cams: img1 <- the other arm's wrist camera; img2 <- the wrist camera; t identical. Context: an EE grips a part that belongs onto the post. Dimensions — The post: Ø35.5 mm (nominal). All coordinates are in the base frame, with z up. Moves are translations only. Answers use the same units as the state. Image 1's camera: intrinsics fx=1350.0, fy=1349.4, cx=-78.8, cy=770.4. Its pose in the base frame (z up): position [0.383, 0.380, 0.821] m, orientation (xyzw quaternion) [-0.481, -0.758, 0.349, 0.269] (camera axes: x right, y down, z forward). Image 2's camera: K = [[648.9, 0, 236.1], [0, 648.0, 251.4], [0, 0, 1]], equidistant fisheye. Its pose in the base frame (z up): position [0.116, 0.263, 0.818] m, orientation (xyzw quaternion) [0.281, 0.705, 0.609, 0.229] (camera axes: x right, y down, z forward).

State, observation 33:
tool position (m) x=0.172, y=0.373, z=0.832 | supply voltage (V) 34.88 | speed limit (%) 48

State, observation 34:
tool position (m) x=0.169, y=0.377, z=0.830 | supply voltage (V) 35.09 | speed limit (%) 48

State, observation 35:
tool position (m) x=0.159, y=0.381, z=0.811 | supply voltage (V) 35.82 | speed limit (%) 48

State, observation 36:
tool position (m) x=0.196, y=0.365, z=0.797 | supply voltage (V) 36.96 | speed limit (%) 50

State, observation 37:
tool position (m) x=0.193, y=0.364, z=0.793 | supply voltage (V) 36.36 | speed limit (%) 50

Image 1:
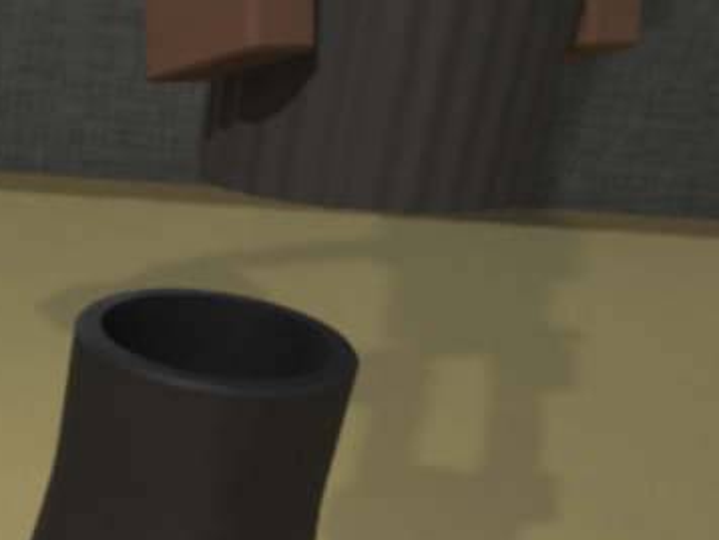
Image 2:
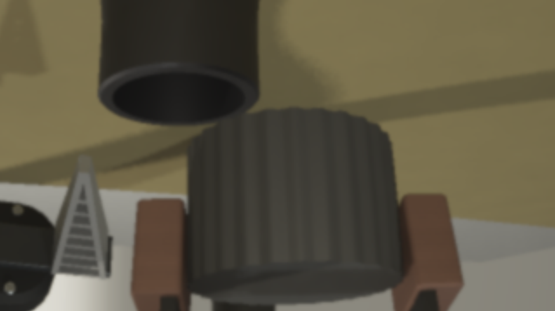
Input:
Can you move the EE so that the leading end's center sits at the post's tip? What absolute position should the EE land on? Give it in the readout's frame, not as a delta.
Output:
x=0.215, y=0.354, z=0.778

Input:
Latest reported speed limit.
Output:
50%

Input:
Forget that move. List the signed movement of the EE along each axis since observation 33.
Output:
x=0.021, y=-0.009, z=-0.039

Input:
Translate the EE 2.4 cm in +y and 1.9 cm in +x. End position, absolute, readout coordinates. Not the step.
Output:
x=0.212, y=0.388, z=0.793
